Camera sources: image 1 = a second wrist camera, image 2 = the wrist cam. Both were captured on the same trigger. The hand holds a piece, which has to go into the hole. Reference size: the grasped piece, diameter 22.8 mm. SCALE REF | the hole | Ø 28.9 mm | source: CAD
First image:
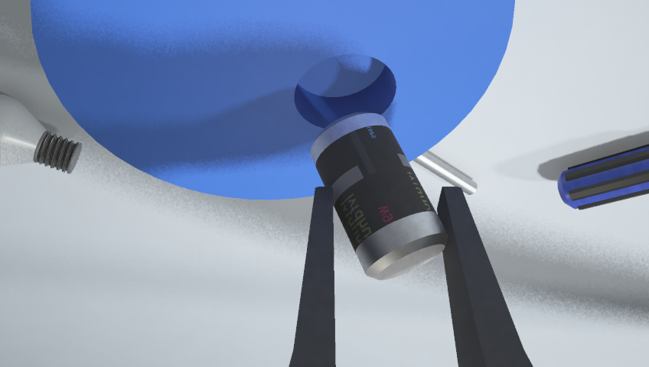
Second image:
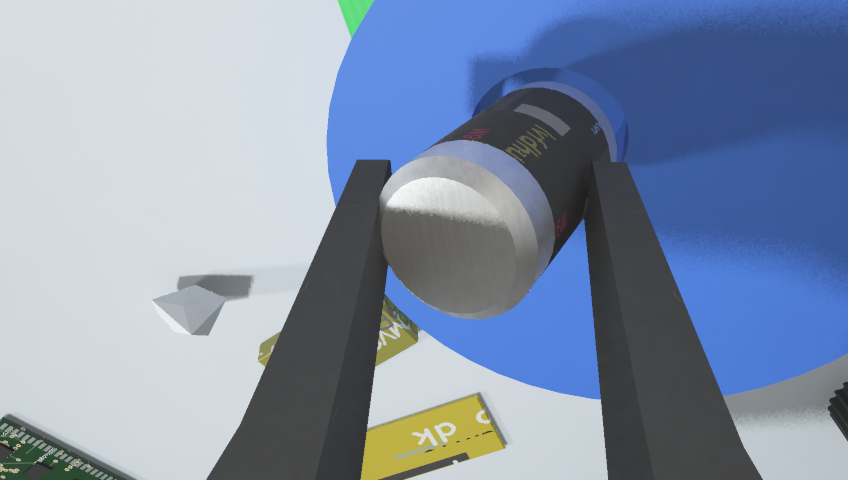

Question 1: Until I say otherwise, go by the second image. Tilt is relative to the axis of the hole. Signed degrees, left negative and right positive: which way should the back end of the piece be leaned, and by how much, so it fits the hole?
+17°

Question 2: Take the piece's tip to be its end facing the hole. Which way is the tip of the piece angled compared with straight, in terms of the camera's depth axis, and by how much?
Away from the camera, 11°

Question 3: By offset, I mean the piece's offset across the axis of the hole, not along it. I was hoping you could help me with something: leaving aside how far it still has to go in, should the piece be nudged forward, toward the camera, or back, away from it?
back

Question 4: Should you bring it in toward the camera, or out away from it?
Out away from it

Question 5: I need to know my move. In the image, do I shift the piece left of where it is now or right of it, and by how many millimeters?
Left of it, 1.0 mm

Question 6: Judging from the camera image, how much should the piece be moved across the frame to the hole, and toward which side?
1.0 mm toward the left
